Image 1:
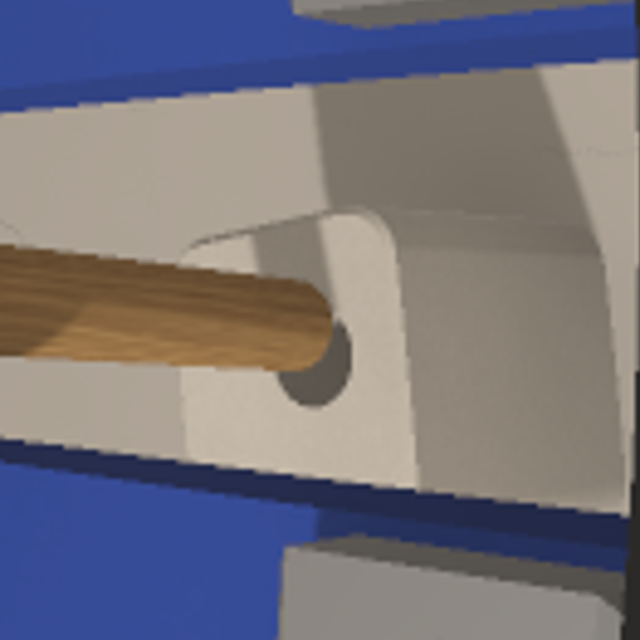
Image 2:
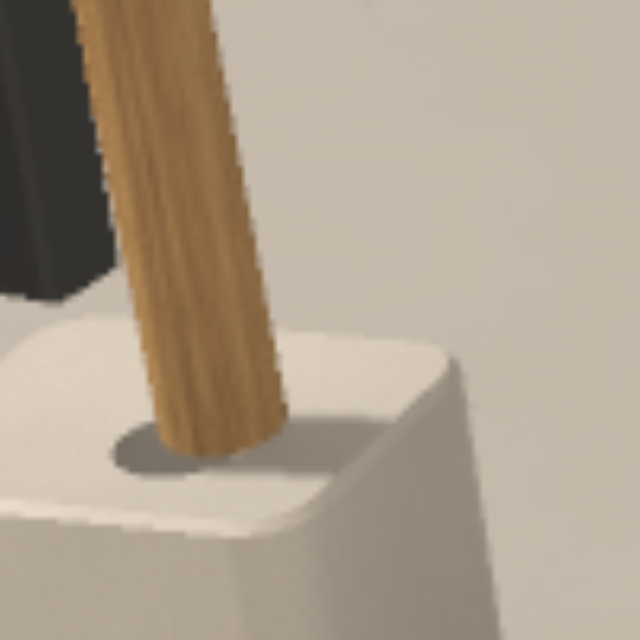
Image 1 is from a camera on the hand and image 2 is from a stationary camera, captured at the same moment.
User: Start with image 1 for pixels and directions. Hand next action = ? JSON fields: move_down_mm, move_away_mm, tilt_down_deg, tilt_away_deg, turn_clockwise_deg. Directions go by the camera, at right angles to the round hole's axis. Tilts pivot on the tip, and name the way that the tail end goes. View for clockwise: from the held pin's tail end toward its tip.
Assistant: {"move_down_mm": 3.1, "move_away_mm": -0.8, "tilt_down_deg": 3, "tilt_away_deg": 6, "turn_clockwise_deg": 0}
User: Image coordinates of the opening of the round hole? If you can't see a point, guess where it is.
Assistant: [312, 356]
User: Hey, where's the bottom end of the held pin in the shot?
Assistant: [294, 325]
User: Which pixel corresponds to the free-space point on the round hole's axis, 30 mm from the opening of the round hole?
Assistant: [98, 363]
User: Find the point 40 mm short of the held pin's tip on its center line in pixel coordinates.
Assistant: [24, 302]
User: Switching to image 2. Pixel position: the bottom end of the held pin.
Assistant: [223, 422]
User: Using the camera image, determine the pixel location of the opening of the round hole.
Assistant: [183, 444]
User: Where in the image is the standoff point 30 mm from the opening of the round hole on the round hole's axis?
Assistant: [114, 42]
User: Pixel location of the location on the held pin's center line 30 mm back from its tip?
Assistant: [148, 40]
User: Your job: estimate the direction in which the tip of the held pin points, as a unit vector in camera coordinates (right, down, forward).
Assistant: [0.15, 0.83, 0.54]
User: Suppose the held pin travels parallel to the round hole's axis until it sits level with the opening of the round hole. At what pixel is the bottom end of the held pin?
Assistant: [227, 444]
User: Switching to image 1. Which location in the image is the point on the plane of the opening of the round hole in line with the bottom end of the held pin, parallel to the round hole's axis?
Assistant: [305, 325]
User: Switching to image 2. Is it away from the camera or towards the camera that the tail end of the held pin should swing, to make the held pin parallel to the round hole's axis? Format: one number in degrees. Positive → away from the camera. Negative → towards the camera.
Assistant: 6
